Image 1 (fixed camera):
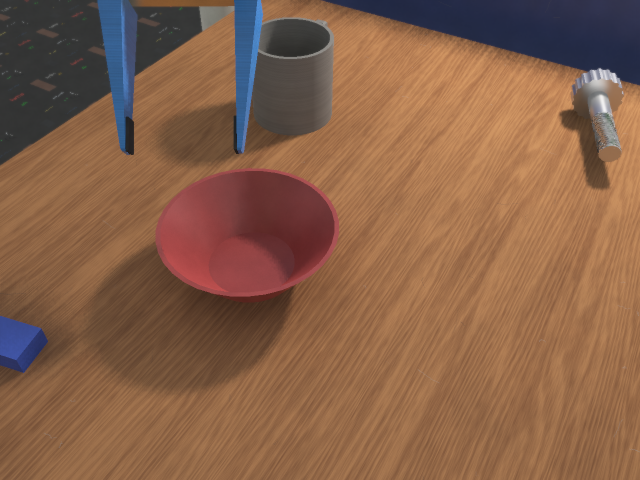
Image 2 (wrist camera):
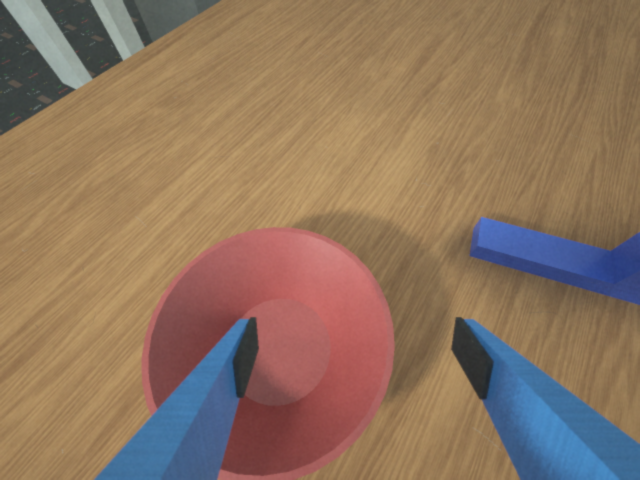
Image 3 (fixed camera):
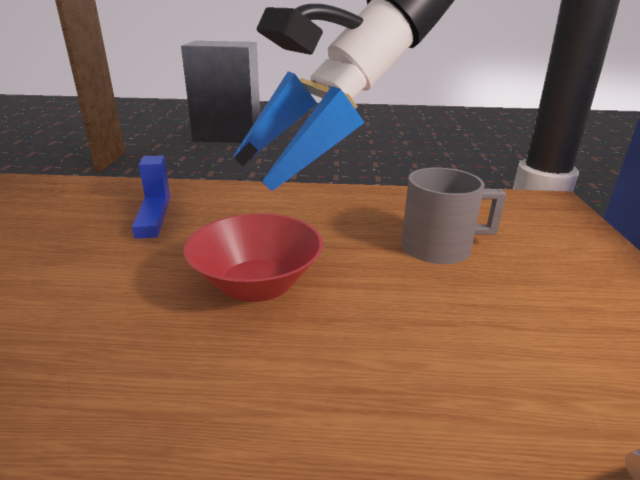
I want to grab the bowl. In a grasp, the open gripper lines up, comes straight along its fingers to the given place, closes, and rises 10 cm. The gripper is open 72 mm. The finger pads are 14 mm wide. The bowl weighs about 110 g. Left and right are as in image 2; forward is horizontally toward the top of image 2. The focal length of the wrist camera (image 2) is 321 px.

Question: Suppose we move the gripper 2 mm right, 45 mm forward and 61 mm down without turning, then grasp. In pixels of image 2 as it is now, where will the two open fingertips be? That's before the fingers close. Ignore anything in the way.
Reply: [287, 285] and [406, 285]

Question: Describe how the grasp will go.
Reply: It swings in the fingers, since they grip too far from its center of mass.
